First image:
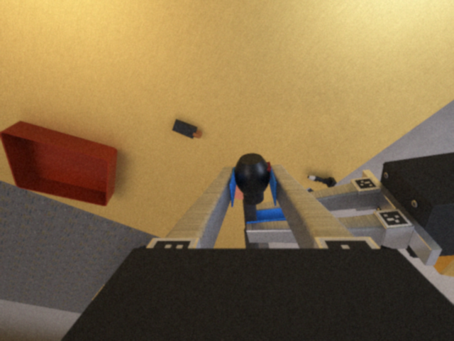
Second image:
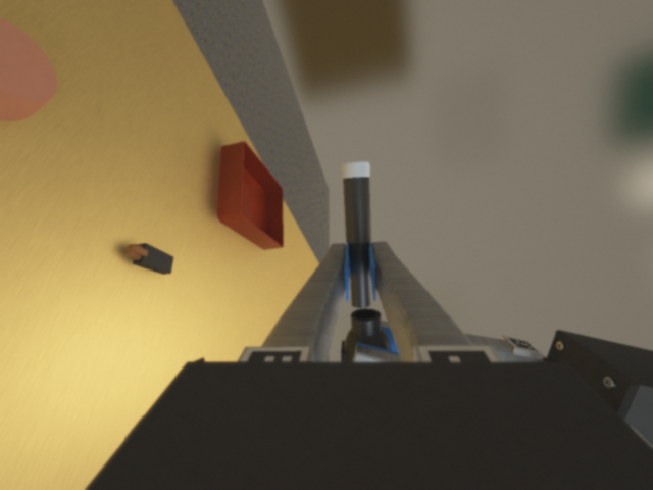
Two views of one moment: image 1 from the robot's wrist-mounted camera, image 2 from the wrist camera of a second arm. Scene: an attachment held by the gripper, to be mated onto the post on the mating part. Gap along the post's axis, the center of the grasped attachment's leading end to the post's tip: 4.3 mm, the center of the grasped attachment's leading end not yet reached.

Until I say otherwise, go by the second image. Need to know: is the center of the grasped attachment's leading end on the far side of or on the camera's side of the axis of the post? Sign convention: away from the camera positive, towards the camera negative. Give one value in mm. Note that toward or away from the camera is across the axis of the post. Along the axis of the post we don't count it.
-3.8

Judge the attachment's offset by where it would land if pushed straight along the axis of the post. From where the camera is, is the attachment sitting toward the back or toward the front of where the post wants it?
front

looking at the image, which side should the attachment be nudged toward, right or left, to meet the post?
left

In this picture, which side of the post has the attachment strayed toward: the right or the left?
It has strayed toward the right.

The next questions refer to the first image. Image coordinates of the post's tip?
(249, 200)

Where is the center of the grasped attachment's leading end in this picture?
(253, 198)

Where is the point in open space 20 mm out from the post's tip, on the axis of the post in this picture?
(247, 181)

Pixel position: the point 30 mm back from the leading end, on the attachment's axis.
(251, 166)

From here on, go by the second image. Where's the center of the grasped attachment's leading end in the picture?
(365, 314)

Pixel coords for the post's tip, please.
(361, 304)

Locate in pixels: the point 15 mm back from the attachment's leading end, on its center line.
(366, 339)

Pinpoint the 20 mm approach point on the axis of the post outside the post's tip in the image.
(362, 337)

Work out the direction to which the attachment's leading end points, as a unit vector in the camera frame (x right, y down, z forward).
[-0.06, -0.98, -0.18]

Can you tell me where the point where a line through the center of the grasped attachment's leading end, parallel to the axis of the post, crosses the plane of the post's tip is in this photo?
(365, 306)

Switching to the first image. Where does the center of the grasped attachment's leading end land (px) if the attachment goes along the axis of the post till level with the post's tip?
(253, 202)

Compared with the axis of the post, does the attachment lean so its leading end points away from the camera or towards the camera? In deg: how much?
0°

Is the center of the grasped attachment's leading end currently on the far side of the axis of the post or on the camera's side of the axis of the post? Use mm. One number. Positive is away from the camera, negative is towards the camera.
-2.3
